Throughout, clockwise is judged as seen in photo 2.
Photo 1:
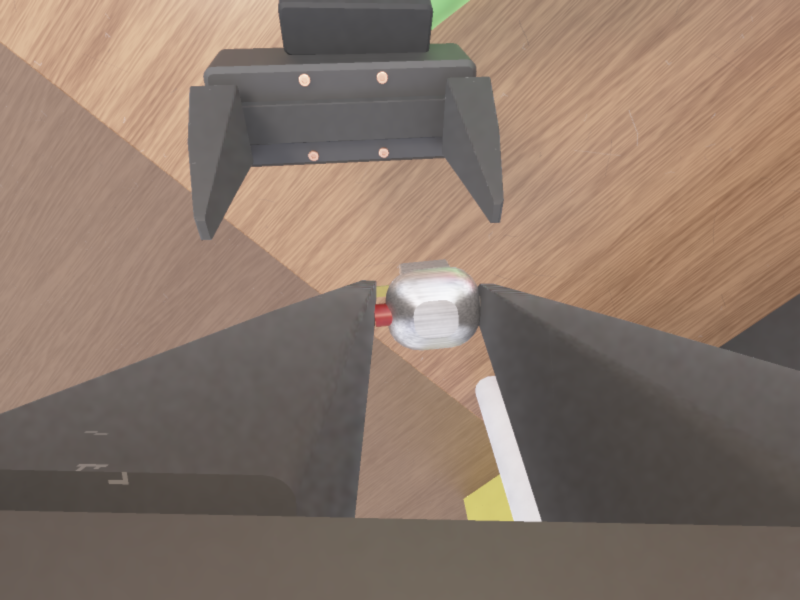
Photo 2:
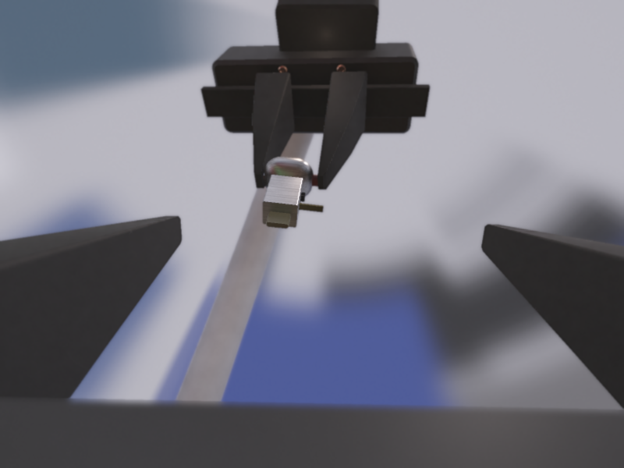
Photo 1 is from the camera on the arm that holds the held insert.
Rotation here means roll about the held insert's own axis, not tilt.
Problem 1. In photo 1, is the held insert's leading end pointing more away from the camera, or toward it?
away
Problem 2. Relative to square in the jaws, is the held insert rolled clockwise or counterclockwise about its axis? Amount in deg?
clockwise, 7°
